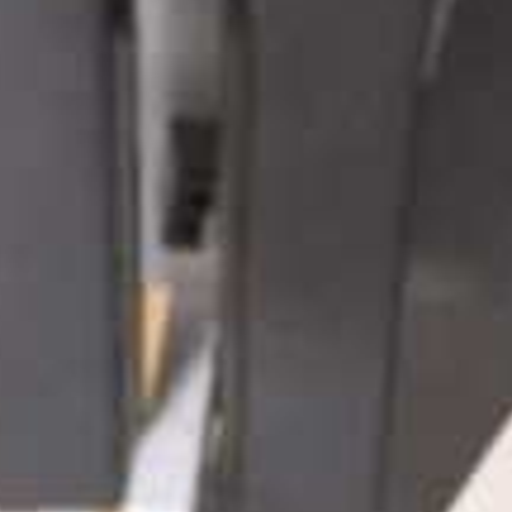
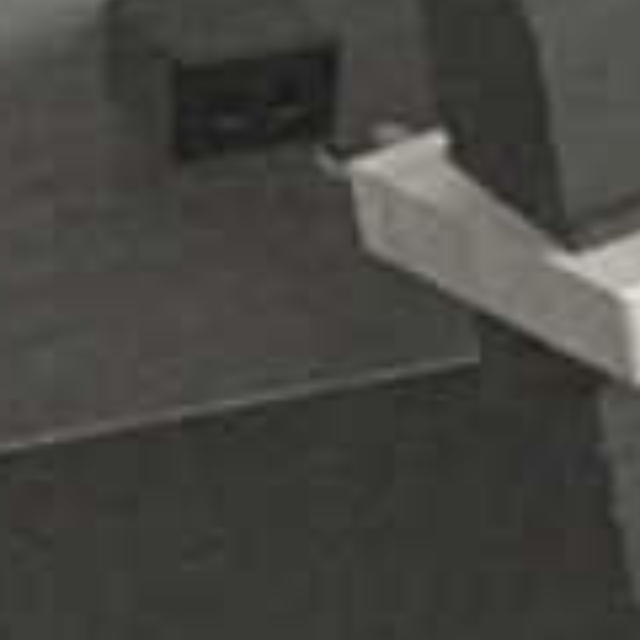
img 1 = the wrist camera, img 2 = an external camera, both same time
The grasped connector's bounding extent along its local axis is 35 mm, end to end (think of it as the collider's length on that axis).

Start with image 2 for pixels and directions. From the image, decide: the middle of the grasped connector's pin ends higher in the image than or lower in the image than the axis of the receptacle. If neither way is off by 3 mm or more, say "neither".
neither
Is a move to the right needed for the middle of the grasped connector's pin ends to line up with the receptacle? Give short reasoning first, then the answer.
Leading end at (355, 146), receptacle at (259, 101)
Gap along the axis ≈ 5.3 mm
Pushed straight in, it lands at (308, 103)
Its miss has a component of 49.8 px to the right
Scale that way ≈ 23.45 px/mm
Offset = 49.8 / 23.45 = 2.1 mm
Answer: no
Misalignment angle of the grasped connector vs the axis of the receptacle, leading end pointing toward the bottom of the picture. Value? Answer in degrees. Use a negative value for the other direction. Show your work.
Leading end at (355, 146)
20 mm back along its center line: (546, 236)
If it were straight, that would be at (549, 322)
The difference has a component of 82.2 px toward the top of the picture
At about 24.33 px/mm, that's 82.2 / 24.33 = 3.4 mm
Its rear end leans asin(3.4 / 20) = 10° that way, so its leading end points toward the bottom of the picture
Answer: 10
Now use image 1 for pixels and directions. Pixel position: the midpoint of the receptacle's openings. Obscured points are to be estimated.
(196, 215)
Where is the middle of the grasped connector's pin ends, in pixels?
(213, 231)
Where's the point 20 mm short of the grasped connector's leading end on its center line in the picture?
(184, 397)
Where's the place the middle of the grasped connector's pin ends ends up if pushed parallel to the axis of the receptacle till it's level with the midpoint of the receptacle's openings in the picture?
(207, 192)
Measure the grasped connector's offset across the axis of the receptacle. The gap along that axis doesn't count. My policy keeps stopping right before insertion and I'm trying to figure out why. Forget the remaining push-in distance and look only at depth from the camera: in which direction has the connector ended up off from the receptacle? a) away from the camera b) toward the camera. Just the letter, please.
b
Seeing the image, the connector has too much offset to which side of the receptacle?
The right
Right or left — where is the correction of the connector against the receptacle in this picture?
Left
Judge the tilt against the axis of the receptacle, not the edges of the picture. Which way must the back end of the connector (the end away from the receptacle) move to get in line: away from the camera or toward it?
Away from the camera
